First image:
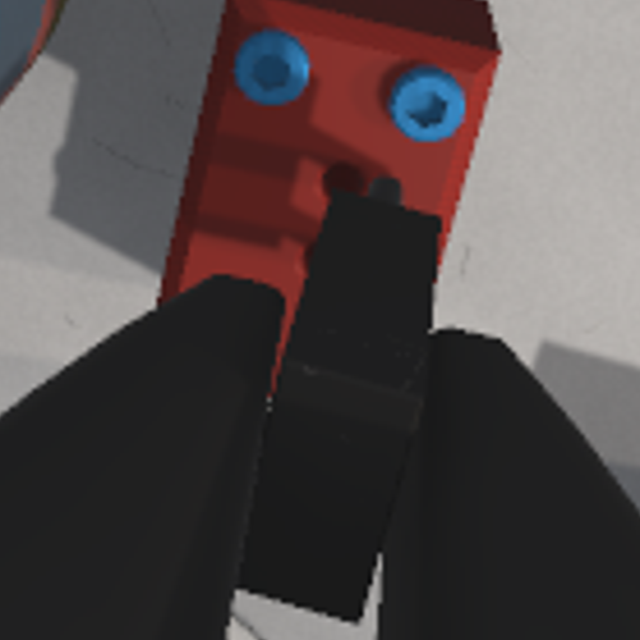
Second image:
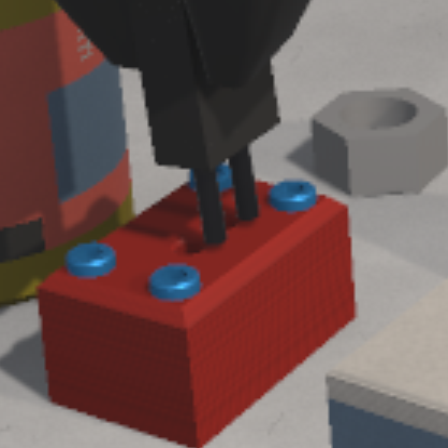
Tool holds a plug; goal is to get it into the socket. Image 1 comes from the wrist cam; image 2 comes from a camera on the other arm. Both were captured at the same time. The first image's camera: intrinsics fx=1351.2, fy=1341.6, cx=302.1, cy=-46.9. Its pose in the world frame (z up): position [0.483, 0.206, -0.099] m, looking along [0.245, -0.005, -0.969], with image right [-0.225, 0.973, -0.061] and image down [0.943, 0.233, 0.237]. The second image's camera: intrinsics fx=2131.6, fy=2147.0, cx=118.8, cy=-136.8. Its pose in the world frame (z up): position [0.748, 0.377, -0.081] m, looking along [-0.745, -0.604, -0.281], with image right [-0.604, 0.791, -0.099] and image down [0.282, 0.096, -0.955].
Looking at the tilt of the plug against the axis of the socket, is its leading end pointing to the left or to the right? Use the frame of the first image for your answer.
Right
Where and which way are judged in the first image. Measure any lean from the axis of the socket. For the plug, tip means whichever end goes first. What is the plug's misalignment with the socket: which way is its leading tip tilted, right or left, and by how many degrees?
Right, 4 degrees
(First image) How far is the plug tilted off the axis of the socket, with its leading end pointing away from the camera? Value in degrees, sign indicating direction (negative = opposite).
1
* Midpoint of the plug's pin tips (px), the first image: (375, 230)
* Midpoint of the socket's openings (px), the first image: (331, 225)
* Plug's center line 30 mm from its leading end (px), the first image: (338, 413)
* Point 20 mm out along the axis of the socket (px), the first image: (320, 337)
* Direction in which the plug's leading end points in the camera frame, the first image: [0.14, -0.22, 0.97]
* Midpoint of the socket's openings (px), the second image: (205, 234)
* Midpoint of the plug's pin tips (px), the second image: (232, 228)
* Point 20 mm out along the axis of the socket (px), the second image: (192, 99)
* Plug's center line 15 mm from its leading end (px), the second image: (215, 125)
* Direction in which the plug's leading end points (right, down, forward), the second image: [0.16, 0.96, 0.24]
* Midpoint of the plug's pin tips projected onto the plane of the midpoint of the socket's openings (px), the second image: (233, 236)
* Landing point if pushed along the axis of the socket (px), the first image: (376, 224)
